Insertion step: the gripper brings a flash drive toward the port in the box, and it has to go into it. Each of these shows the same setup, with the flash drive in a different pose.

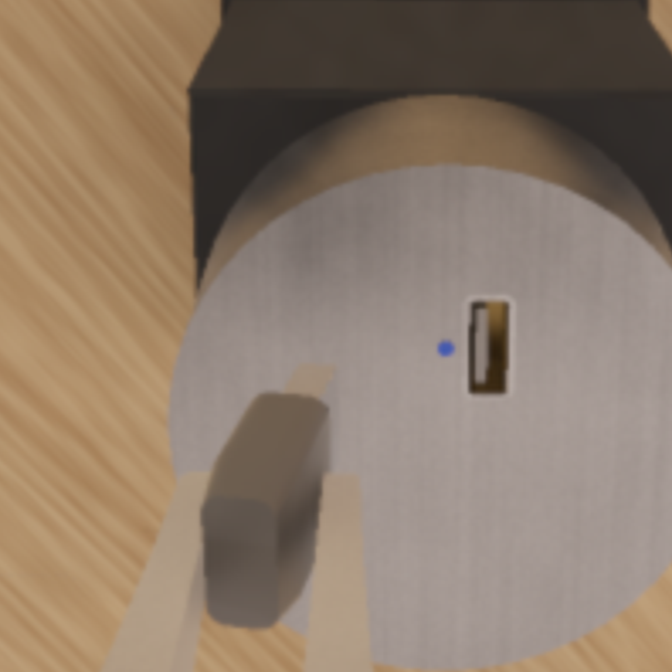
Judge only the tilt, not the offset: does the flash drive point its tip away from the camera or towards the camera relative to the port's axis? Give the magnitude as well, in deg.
Towards, 3°
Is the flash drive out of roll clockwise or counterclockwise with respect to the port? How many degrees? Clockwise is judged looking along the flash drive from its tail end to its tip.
0°
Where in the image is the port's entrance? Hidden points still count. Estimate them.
[488, 348]
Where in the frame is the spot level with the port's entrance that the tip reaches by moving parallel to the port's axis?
[328, 338]
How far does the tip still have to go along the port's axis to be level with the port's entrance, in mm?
21.8 mm

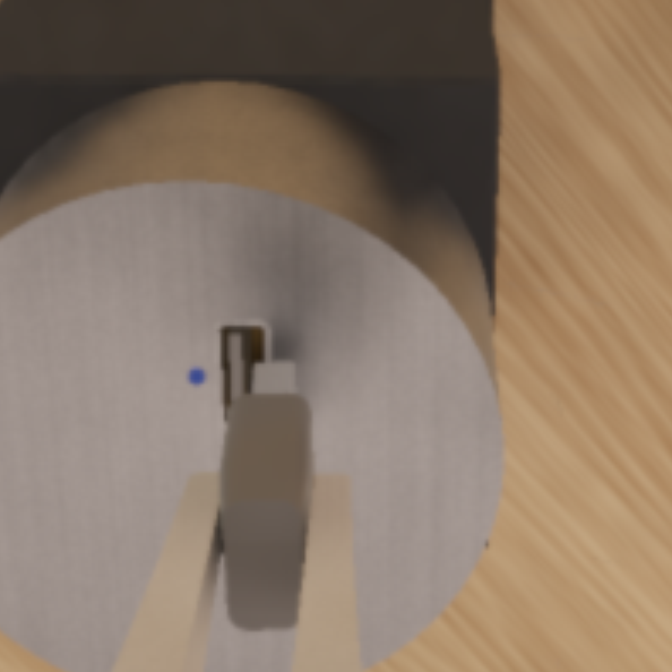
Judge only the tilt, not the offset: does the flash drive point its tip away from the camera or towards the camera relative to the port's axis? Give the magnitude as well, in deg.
Away, 2°
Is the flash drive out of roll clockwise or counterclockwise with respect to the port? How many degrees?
Counterclockwise, 1°
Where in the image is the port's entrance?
[243, 375]
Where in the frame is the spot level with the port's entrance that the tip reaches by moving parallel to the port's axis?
[279, 391]
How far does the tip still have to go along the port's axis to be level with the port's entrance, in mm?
4.4 mm

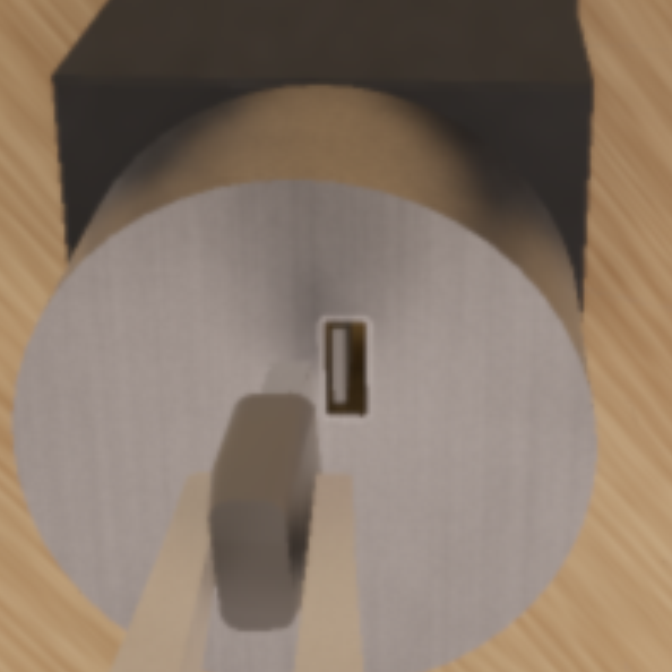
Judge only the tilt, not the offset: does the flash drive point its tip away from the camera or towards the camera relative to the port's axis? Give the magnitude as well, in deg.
0°
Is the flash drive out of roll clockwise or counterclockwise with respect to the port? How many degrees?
Counterclockwise, 4°
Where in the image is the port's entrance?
[346, 369]
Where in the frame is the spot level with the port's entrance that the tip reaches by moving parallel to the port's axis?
[303, 367]
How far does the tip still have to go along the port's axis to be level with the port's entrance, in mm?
10.3 mm

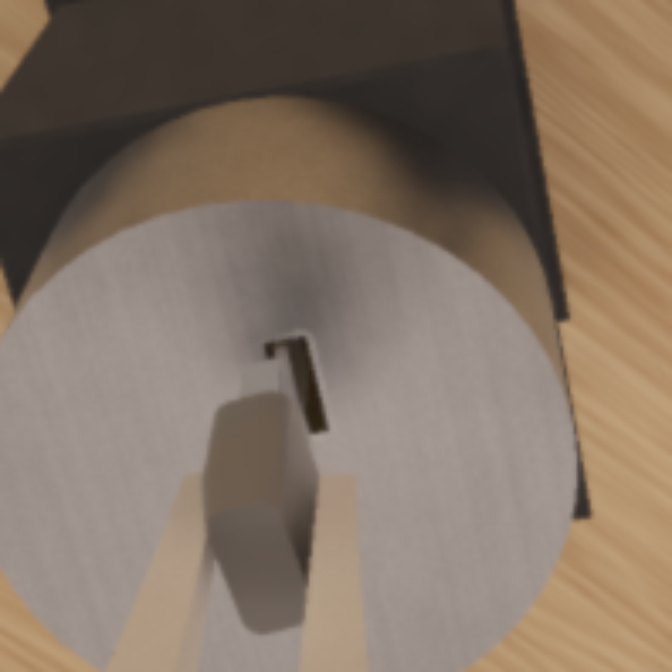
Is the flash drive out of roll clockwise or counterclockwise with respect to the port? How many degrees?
Counterclockwise, 5°
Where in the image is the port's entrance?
[296, 387]
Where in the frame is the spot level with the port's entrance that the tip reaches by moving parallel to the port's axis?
[281, 393]
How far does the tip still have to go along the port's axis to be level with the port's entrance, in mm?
3.0 mm

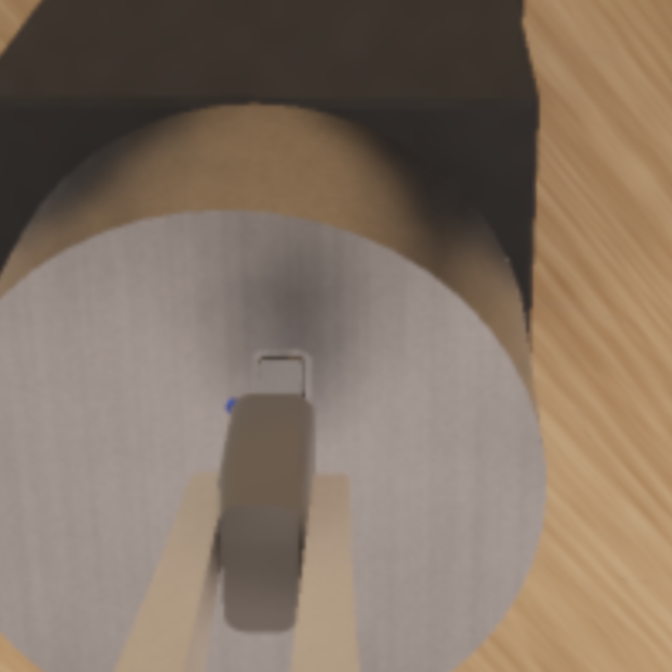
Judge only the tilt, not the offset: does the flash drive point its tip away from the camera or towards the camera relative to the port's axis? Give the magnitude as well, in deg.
0°
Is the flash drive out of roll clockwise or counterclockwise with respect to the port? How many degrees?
0°
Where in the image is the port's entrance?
[282, 406]
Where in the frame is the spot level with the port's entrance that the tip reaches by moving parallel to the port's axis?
[282, 406]
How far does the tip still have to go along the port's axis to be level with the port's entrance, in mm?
0.1 mm

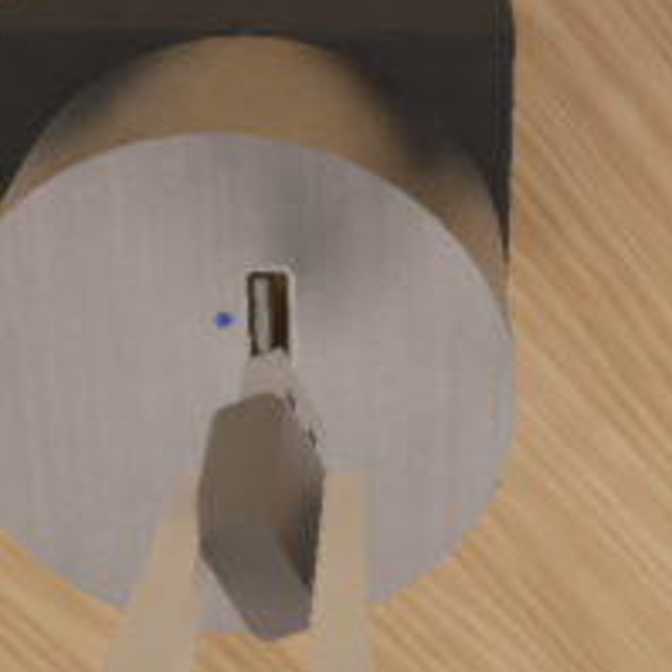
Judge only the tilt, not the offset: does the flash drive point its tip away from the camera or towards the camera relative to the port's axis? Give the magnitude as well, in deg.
Towards, 3°
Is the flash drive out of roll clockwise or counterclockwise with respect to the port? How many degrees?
Counterclockwise, 24°
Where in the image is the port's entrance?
[268, 319]
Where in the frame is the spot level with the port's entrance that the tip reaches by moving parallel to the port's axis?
[295, 330]
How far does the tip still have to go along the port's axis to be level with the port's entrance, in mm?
15.2 mm

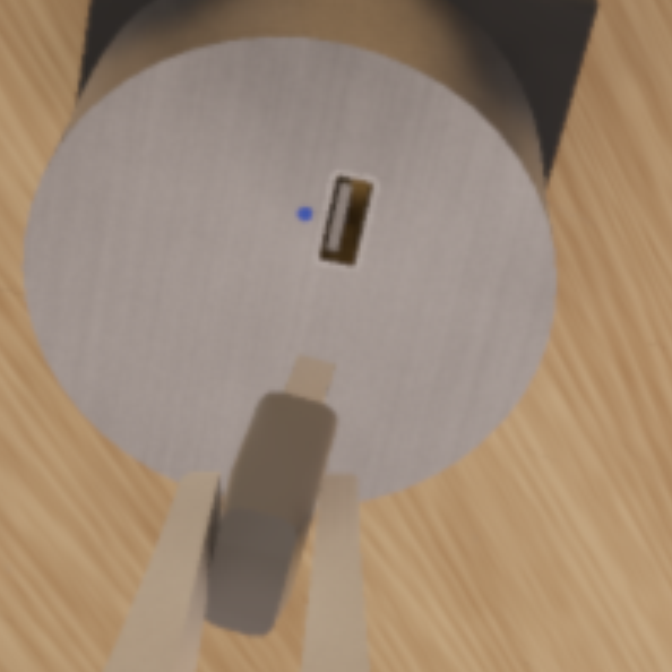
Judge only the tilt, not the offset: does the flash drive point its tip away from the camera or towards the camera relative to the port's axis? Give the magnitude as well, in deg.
Away, 1°
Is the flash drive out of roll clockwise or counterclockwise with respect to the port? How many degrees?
Clockwise, 1°
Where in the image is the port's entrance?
[345, 221]
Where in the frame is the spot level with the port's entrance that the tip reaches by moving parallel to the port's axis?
[324, 254]
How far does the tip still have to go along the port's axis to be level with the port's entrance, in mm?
36.0 mm

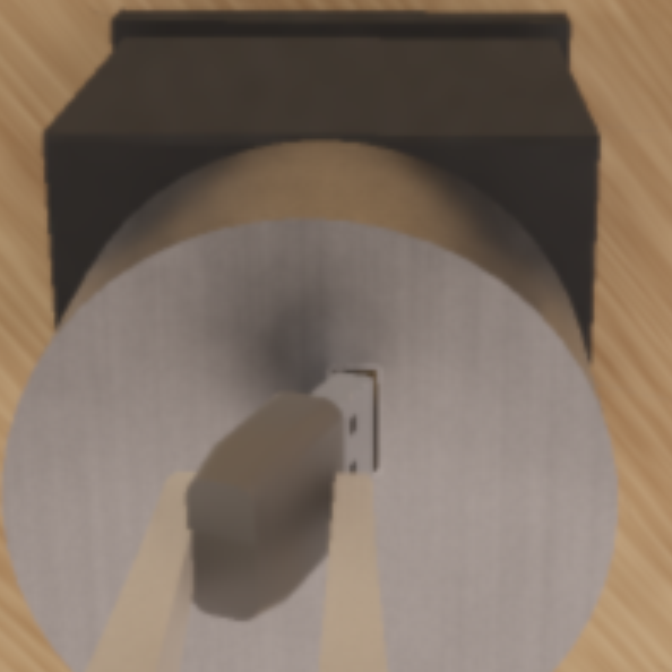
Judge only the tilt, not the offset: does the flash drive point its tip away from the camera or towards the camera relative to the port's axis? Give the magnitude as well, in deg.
Towards, 2°
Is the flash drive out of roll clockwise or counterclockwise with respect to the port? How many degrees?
0°
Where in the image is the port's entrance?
[355, 421]
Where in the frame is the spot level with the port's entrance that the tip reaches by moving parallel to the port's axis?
[355, 420]
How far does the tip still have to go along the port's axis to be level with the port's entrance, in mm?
1.0 mm
